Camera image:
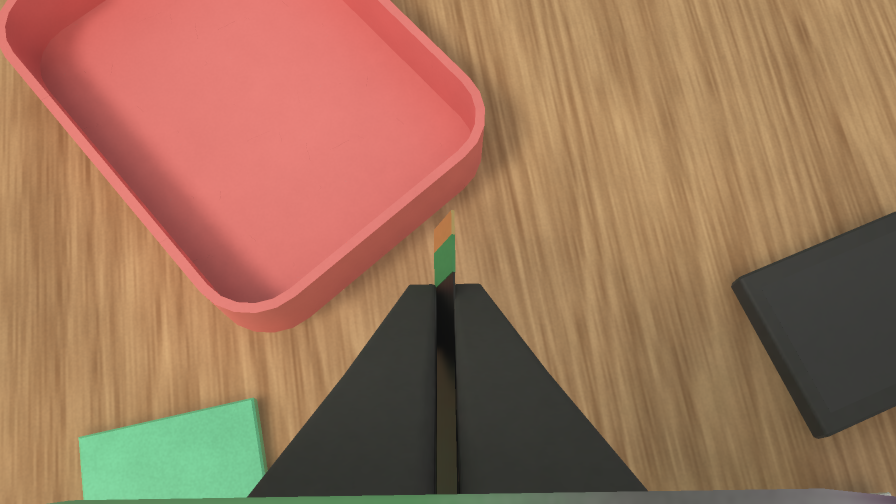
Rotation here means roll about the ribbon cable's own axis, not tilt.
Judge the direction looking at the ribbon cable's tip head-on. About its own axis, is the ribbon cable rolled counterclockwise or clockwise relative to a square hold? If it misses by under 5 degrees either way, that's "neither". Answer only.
Counterclockwise
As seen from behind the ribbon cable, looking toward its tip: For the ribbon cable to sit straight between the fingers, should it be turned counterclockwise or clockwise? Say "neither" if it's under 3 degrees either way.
Counterclockwise
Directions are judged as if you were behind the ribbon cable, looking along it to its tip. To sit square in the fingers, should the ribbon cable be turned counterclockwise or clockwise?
Counterclockwise
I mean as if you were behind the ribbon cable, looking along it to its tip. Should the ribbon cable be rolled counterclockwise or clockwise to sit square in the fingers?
Counterclockwise
